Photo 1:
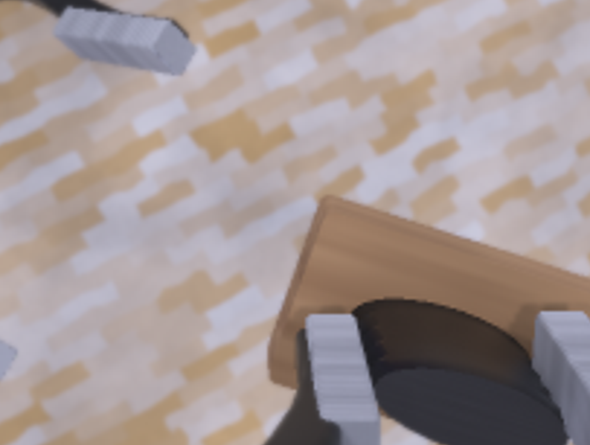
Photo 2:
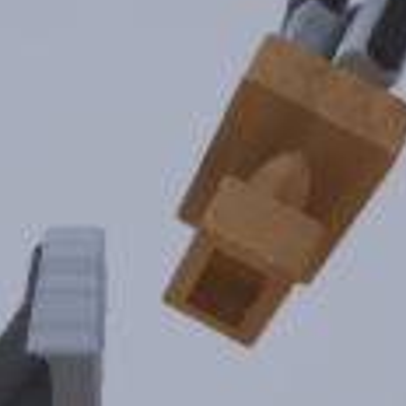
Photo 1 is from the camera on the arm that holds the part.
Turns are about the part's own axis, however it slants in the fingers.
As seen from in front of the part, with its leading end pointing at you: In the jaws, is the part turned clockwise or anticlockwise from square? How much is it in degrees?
Anticlockwise, 19°
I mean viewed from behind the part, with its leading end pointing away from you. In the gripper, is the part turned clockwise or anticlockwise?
Clockwise
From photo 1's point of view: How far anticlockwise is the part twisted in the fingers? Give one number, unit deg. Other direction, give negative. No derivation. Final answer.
-19
